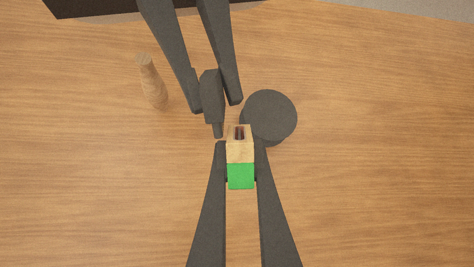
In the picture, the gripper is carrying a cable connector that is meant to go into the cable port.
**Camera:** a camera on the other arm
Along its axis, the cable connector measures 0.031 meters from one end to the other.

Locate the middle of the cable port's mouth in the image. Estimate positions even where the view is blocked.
(239, 132)

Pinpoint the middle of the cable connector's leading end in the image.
(219, 129)

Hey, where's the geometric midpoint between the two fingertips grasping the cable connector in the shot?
(218, 107)

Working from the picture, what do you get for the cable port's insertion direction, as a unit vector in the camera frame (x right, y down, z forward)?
[0.03, 0.95, 0.32]

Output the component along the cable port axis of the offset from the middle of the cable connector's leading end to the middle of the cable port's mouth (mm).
2 mm

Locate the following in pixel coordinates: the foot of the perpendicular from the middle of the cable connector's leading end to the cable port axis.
(239, 129)

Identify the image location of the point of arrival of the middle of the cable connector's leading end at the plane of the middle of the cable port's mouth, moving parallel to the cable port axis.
(219, 132)

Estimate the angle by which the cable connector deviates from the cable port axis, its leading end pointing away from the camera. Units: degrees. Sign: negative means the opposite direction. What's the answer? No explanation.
+6

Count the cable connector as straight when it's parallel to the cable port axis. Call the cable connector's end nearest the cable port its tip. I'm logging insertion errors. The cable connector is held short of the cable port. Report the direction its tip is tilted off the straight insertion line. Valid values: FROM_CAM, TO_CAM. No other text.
FROM_CAM

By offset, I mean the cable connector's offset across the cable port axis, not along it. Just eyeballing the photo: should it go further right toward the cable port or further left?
It should go further right.

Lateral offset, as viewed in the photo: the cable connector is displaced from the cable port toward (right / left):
Left

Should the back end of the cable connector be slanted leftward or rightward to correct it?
It should be slanted rightward.

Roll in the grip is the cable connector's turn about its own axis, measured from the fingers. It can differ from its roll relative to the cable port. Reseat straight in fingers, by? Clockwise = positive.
-19°

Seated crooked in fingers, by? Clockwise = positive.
+19°

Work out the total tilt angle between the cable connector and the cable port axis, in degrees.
8°
